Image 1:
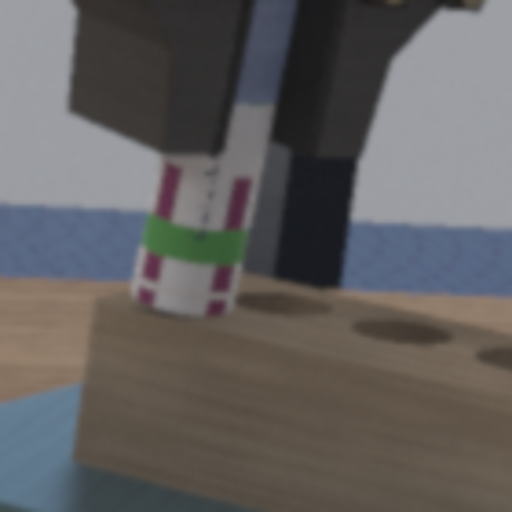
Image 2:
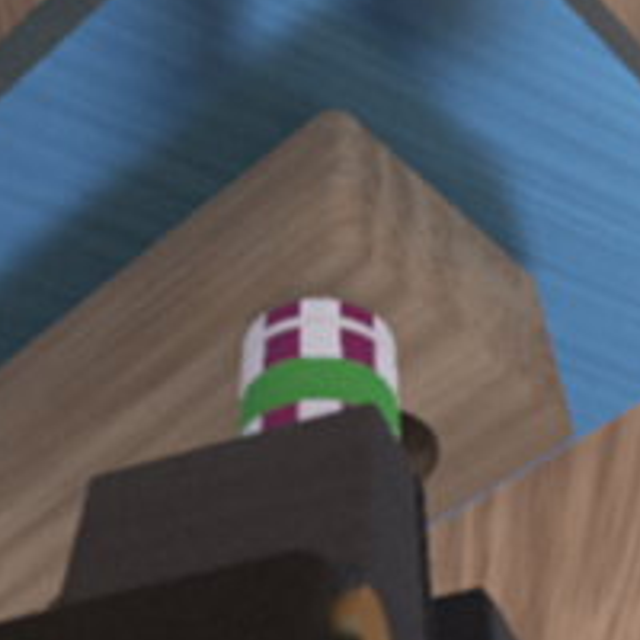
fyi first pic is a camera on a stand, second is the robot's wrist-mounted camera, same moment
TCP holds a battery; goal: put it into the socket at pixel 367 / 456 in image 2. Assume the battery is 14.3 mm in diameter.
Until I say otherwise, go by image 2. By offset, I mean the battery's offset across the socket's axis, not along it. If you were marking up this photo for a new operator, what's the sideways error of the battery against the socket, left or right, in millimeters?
Left, 3.9 mm

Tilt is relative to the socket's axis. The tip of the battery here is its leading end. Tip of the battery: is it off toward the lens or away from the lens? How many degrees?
Toward the lens, 3.0°

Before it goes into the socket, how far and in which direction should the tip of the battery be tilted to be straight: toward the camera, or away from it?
3.0° away from the camera

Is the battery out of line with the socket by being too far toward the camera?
Yes

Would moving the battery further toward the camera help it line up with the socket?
No

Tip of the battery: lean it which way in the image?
Left

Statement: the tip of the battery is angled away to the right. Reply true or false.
true
